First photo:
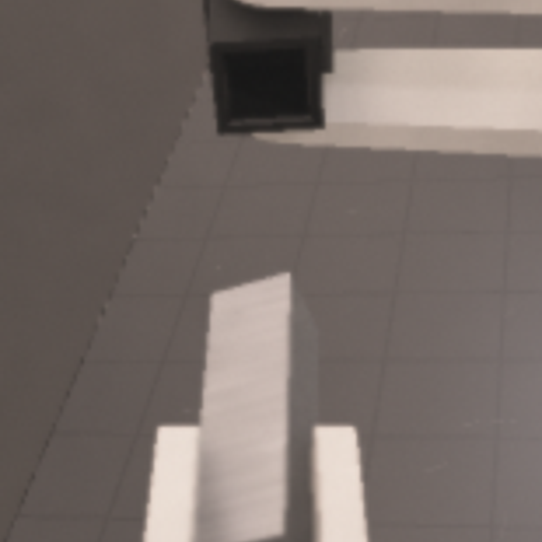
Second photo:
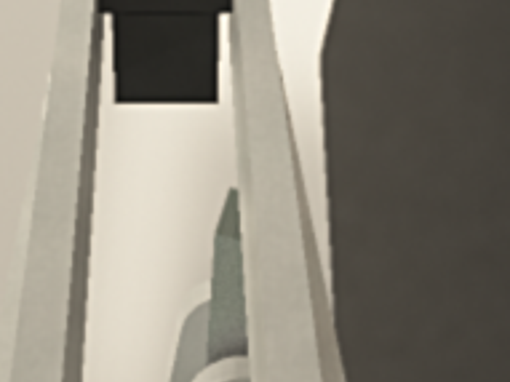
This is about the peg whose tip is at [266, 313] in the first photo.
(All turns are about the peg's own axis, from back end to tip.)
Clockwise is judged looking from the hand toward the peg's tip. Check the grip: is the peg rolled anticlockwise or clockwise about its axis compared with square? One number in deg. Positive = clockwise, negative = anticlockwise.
-21
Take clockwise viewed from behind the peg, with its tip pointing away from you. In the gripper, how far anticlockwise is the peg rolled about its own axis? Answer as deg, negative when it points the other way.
+21
